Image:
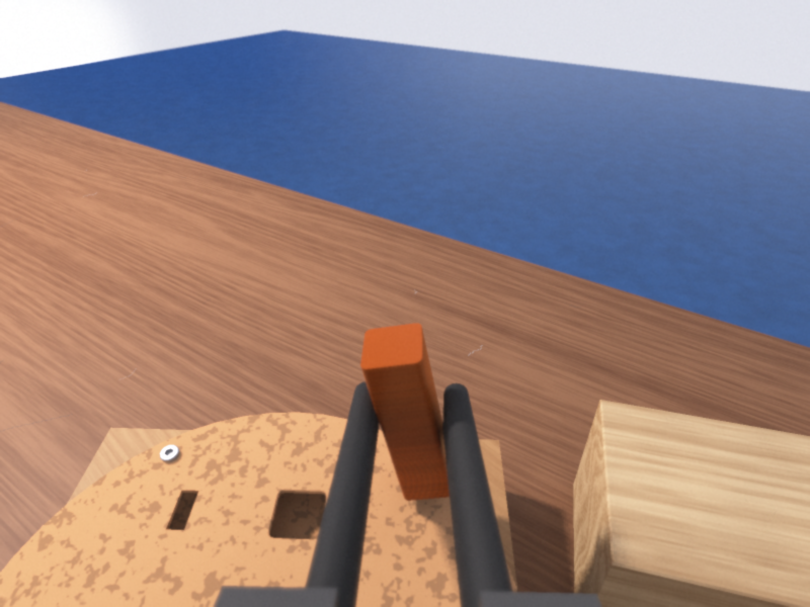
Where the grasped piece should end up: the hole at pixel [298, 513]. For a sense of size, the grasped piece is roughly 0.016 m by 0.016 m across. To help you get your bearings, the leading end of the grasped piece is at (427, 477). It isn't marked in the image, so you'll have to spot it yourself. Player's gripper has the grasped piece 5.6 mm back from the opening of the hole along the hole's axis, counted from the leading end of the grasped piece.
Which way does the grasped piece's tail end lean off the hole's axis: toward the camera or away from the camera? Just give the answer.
away
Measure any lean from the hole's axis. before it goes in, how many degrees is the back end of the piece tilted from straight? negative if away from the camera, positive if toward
-4°
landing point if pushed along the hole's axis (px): (427, 486)
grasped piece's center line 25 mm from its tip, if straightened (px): (430, 430)
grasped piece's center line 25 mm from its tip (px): (414, 428)
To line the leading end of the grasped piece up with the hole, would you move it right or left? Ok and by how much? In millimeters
left, 43 mm
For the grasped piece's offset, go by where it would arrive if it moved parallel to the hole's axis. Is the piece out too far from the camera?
Yes
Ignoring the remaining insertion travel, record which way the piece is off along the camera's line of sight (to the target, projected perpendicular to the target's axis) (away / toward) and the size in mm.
Away, 4 mm
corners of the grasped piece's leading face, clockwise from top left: (404, 459), (450, 454), (453, 496), (403, 501)
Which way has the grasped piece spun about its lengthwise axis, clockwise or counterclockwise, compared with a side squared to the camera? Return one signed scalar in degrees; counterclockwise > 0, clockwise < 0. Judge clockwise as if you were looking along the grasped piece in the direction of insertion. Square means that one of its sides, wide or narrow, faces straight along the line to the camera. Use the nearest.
-12
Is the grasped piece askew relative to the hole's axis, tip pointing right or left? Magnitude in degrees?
right, 10 degrees
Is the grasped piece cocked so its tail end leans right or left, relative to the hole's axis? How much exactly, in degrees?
left, 10 degrees
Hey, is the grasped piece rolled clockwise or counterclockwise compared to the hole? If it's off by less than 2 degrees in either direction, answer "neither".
neither
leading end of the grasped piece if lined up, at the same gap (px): (296, 504)
